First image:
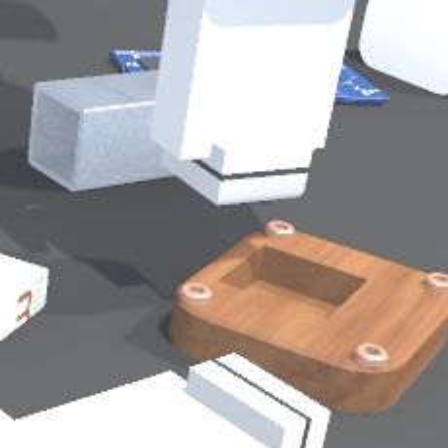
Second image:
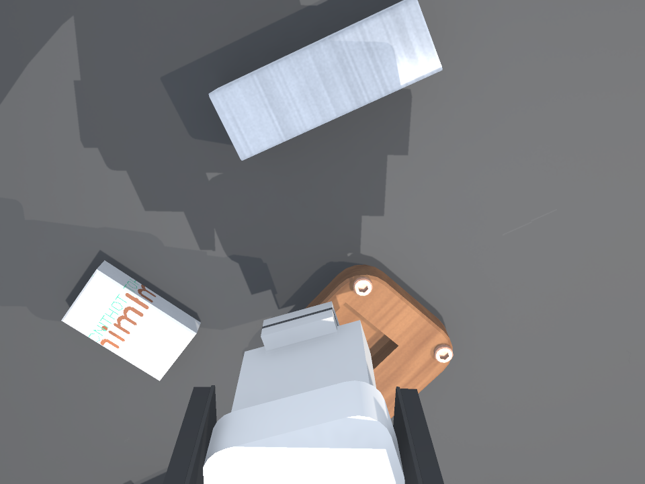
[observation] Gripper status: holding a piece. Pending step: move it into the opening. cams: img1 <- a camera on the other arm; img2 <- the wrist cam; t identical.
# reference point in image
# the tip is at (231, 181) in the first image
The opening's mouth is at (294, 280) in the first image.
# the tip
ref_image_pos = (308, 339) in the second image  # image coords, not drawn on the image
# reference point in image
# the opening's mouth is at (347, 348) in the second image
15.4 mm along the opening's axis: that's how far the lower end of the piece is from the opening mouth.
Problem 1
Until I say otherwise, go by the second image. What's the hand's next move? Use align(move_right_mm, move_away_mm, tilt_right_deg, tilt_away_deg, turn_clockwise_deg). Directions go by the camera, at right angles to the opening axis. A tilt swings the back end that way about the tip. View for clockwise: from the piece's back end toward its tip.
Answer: align(12.3, 12.4, 0, 0, -31)

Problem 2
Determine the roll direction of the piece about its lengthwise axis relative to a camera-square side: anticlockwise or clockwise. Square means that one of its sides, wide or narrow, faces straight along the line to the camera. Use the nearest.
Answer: anticlockwise

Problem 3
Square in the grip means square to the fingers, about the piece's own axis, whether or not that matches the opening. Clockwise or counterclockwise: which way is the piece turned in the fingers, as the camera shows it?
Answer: counterclockwise
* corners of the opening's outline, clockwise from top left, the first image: (217, 280), (264, 245), (368, 279), (327, 318)
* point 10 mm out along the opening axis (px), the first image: (304, 233)
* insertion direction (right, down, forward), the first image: [-0.13, 0.80, 0.58]
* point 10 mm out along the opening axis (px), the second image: (349, 364)
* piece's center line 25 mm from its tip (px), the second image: (306, 386)
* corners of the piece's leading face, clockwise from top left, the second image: (266, 319), (330, 301), (349, 358), (286, 375)
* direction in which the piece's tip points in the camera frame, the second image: [-0.01, -0.34, 0.94]
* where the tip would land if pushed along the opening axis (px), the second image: (308, 315)
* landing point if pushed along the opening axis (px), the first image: (218, 253)
